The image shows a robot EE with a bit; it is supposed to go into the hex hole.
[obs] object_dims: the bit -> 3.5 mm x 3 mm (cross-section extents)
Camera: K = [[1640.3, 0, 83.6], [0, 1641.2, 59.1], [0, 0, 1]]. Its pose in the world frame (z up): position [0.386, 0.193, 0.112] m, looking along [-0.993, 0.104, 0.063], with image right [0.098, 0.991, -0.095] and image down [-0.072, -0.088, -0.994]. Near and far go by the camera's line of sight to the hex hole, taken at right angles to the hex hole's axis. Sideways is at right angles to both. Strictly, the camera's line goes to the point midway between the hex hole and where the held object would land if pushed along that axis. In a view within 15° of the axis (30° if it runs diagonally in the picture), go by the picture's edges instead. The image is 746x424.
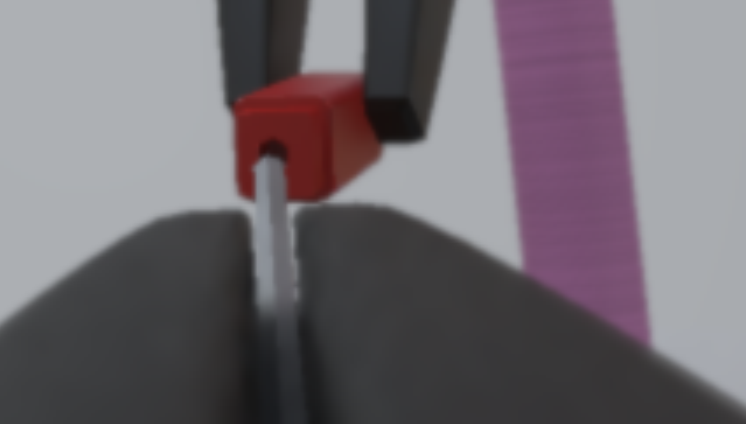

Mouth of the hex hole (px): [272, 155]
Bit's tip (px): [269, 170]
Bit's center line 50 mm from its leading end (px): [278, 313]
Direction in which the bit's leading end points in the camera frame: [0.10, -0.16, 0.98]
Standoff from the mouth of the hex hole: 18.3 mm
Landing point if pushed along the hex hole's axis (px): [307, 148]
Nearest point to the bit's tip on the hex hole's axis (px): [232, 178]
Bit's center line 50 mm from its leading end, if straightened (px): [118, 260]
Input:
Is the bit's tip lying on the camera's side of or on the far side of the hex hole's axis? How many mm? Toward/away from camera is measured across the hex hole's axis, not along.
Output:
Camera's side, 4.2 mm
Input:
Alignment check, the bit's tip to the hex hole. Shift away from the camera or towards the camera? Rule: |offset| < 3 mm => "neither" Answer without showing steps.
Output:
Away
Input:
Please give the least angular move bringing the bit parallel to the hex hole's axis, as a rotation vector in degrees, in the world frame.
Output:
[-4, -5, -14]
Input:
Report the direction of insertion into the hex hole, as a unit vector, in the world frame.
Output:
[-0.88, 0.46, 0.11]
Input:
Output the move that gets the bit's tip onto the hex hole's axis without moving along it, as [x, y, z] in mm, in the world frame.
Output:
[-2.1, -3.9, -0.4]
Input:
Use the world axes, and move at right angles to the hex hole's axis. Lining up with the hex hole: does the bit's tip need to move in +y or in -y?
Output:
-y
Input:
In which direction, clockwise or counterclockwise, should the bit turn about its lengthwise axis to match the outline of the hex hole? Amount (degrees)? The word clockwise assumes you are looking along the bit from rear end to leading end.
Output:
Unclear from this view: probably between 17° clockwise and 13° counterclockwise. A closer look or another angle would help.
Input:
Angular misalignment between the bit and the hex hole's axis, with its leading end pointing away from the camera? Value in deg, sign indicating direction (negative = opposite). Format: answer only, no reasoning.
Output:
11
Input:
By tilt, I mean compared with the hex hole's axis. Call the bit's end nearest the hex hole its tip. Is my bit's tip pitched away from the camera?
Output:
Yes.
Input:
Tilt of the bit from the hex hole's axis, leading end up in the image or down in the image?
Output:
Up
